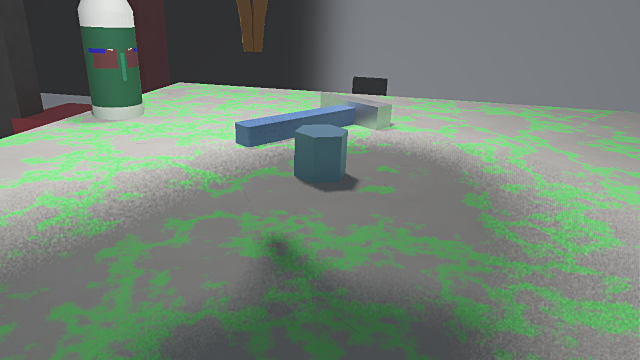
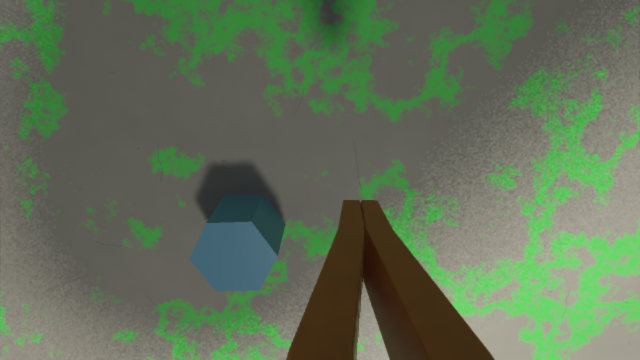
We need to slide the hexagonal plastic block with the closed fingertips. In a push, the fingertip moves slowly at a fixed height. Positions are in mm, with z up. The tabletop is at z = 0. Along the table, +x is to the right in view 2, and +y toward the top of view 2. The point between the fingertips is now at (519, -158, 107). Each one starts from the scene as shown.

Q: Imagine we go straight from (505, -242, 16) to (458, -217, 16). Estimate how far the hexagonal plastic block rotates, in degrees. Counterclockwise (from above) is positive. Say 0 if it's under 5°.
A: -26

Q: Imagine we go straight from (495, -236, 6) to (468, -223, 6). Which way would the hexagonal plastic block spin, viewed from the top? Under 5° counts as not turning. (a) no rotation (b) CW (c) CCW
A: b

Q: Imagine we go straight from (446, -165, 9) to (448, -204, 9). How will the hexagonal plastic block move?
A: It slides, and turns counterclockwise by about 15° (seen from above).

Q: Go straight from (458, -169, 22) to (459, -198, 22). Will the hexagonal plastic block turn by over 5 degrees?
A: No

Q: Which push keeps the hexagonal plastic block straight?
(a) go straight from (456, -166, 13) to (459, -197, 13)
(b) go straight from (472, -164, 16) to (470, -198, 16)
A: (a)

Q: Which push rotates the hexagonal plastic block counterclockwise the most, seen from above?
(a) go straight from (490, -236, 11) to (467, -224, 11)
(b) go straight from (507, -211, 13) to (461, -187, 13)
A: (b)

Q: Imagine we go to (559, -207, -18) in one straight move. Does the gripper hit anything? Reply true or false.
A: true
